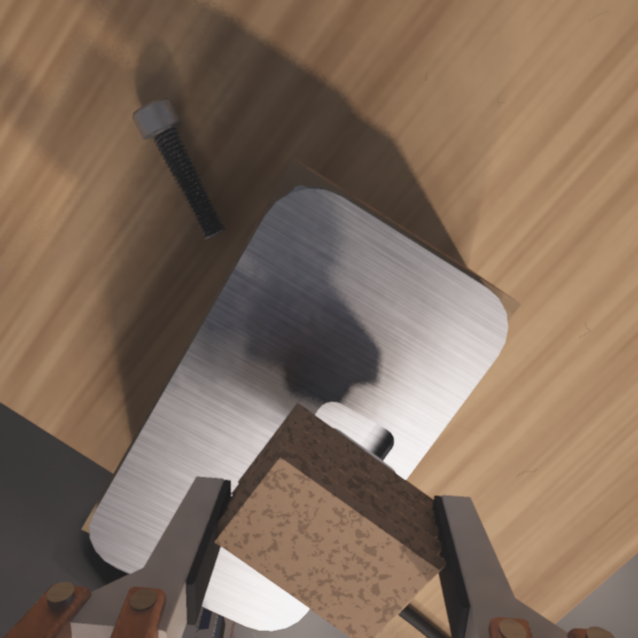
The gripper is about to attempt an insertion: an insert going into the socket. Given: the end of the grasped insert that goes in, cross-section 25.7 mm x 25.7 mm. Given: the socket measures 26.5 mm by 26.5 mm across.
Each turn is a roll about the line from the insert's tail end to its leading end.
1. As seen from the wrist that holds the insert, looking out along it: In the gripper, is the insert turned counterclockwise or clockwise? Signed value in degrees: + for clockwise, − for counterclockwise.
32
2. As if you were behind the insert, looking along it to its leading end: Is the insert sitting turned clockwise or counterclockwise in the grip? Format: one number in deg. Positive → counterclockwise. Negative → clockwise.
-32
